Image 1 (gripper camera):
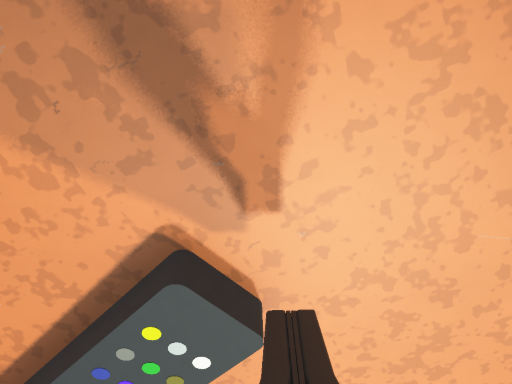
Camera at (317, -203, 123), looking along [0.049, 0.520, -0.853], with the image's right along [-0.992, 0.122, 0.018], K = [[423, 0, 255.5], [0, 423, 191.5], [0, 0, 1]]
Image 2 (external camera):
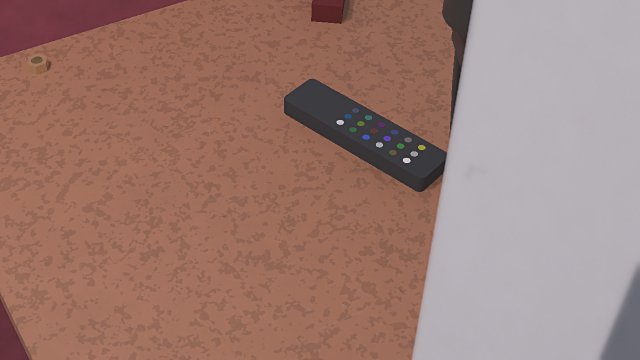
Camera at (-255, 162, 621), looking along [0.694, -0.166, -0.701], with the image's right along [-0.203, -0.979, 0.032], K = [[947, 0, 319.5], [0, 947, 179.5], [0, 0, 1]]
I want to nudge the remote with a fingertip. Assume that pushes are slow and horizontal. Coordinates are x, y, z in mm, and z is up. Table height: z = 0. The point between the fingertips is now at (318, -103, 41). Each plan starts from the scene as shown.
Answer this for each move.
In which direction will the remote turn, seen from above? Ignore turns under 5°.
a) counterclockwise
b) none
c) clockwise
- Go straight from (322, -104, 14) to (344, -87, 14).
b
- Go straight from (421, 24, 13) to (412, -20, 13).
c
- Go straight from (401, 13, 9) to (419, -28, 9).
c
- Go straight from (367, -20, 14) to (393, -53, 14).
a
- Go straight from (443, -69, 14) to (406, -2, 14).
a
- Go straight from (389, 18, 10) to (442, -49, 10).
c
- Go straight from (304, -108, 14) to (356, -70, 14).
b
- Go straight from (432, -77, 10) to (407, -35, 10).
b
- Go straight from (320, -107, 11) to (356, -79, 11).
b
